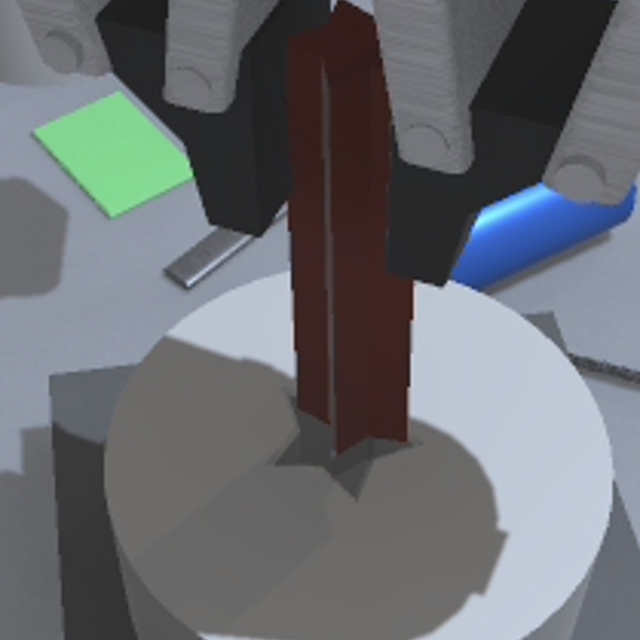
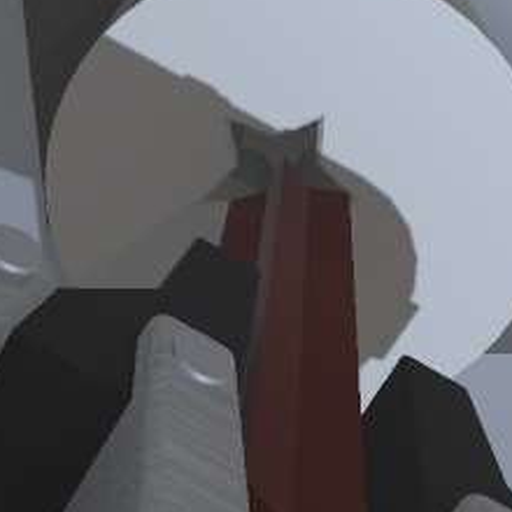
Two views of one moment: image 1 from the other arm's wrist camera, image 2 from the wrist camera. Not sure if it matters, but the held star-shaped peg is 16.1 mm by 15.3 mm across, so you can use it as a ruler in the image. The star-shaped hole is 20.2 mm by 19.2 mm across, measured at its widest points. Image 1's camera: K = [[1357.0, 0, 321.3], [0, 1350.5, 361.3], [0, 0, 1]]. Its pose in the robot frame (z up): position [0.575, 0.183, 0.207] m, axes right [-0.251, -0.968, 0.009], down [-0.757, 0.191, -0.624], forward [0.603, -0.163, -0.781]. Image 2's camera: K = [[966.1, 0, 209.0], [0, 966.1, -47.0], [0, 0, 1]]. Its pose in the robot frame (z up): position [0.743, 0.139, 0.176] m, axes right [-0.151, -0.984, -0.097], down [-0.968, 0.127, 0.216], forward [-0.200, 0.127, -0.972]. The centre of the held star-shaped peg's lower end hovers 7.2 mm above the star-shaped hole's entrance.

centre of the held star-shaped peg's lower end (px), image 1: (358, 411)
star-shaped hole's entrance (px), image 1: (340, 432)
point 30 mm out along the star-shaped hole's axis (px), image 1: (345, 294)
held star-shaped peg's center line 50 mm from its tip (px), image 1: (359, 127)
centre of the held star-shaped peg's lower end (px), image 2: (291, 215)
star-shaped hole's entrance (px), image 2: (277, 179)
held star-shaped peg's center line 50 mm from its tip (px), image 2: (269, 472)
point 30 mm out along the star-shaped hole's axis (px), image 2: (269, 298)
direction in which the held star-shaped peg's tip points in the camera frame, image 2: [0.12, -0.17, 0.98]
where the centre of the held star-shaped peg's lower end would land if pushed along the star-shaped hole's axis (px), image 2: (292, 190)
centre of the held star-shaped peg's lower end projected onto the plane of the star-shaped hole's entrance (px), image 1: (357, 441)
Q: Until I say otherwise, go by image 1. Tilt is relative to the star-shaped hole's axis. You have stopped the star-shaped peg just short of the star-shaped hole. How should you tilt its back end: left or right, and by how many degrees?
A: Right, 2°
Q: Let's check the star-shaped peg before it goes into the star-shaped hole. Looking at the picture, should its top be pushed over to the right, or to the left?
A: Right
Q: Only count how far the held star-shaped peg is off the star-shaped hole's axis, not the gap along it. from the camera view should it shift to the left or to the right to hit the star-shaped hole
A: to the left
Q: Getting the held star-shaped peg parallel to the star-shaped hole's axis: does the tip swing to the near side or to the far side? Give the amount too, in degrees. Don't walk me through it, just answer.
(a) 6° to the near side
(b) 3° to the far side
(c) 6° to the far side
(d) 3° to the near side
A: b
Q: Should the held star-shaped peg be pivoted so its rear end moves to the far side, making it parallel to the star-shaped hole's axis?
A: no
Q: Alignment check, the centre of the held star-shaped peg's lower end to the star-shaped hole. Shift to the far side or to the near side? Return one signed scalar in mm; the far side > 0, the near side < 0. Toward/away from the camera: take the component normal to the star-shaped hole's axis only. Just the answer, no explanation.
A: +1.3
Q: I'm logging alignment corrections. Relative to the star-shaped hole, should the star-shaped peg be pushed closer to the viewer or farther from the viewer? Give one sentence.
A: It should be pushed farther from the viewer.
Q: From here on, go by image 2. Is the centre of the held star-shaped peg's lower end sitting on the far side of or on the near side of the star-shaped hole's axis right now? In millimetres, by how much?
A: far side, 1.6 mm
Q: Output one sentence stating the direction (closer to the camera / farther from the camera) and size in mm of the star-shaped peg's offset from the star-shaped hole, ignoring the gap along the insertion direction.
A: The star-shaped peg is 1.6 mm farther from the camera.
